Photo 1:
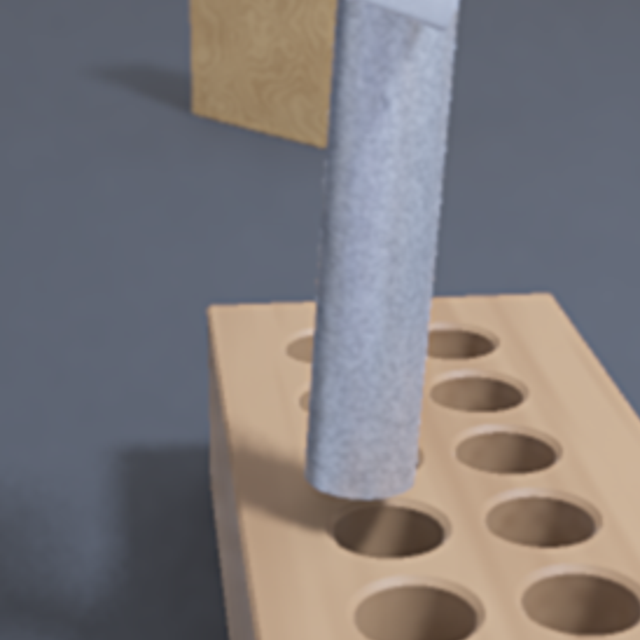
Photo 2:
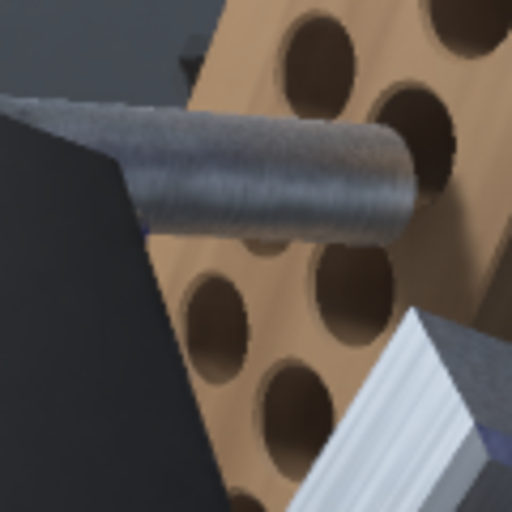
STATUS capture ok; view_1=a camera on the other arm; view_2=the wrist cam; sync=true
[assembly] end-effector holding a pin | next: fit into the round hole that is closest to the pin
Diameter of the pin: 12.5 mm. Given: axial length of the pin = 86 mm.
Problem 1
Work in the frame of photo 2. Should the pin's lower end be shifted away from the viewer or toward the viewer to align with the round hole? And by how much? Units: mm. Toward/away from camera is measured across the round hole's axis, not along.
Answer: Away, 1.1 mm
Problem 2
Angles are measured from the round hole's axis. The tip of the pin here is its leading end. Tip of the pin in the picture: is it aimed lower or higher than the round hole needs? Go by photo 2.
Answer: higher
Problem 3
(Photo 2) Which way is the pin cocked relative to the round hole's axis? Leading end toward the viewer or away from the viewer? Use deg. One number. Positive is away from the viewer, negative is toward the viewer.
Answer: -6
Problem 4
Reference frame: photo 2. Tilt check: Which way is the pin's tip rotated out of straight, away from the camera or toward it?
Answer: The tip is rotated 6° toward the camera.
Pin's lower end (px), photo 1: (359, 476)
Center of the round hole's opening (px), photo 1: (388, 526)
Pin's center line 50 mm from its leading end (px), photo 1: (395, 25)
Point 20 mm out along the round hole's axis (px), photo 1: (393, 361)
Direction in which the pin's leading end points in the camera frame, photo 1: [-0.09, 0.96, 0.28]
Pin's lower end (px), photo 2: (377, 184)
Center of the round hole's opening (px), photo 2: (406, 145)
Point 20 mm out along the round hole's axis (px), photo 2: (256, 126)
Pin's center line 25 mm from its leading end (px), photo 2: (167, 171)
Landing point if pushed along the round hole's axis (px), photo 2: (411, 188)
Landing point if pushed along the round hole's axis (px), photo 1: (358, 513)
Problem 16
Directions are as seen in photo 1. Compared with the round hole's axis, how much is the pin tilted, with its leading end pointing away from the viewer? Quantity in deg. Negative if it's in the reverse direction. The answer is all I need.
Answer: -5
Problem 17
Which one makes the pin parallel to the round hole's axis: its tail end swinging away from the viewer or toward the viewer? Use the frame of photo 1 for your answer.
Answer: Toward
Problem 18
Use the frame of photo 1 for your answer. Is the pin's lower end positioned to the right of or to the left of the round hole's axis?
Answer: Left
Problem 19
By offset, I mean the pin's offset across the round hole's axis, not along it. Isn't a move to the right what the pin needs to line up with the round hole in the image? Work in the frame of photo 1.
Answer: Yes
